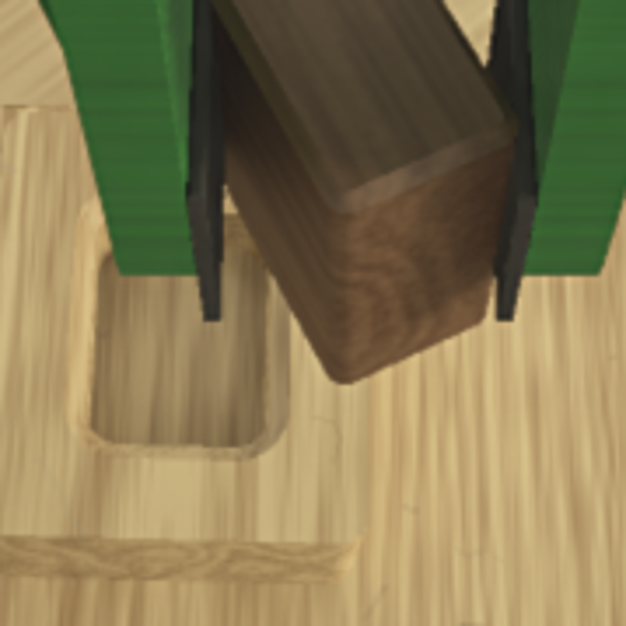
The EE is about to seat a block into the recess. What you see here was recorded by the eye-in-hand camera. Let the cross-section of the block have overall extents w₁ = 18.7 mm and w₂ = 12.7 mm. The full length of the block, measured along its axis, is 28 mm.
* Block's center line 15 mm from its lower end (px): [357, 151]
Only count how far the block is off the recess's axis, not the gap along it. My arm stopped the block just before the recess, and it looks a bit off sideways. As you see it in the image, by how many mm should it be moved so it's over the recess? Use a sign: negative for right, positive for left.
+12.9 mm
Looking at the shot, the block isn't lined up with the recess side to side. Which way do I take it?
Left
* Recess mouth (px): [180, 319]
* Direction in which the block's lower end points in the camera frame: [0.00, 0.45, 0.89]
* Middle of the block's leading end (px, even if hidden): [355, 253]
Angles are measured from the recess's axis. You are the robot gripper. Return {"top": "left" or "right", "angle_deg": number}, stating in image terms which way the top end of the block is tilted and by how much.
{"top": "left", "angle_deg": 5}
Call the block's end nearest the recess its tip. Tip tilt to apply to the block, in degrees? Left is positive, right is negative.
+5°
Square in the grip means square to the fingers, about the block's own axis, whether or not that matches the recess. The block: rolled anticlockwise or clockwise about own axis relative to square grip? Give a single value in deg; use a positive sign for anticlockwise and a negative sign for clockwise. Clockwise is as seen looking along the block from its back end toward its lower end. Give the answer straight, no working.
+27
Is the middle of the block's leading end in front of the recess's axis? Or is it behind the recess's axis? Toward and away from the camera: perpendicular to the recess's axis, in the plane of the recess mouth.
In front
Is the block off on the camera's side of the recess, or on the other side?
the camera's side
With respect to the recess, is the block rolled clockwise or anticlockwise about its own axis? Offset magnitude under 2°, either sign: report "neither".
Anticlockwise
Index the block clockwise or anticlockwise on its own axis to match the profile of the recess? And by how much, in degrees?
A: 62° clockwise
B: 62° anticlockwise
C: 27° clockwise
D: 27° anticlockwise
C
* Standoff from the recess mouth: 27.9 mm
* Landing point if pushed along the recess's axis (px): [325, 374]
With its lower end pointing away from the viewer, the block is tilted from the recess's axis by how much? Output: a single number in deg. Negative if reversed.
-4
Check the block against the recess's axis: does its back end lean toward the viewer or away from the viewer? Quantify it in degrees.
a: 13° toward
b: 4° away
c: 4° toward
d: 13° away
b
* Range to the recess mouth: 16.8 cm
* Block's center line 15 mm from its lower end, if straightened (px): [376, 167]
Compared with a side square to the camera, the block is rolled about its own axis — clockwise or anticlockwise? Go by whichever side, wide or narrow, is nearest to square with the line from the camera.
Anticlockwise
